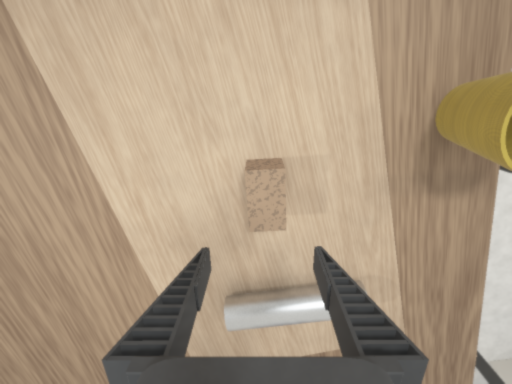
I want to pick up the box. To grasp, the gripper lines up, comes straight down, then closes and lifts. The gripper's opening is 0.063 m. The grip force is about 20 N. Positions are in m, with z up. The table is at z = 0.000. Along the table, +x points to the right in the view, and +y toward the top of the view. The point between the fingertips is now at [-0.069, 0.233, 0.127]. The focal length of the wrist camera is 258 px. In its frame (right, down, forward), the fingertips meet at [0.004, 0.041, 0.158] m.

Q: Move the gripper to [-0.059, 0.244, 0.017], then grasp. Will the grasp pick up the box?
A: Yes

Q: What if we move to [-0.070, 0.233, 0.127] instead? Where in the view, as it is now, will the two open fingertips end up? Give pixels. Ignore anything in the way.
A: [209, 258] and [311, 257]

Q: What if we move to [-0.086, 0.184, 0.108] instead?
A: [197, 297] and [281, 297]
